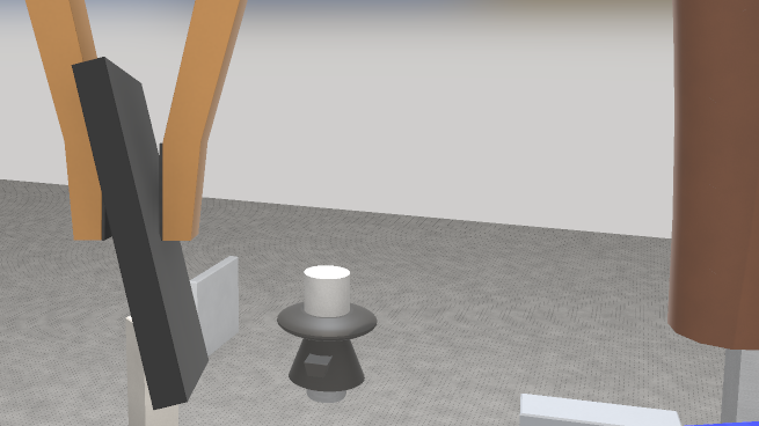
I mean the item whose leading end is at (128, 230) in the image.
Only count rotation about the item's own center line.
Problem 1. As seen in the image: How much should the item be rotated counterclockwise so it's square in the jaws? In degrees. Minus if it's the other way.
-14
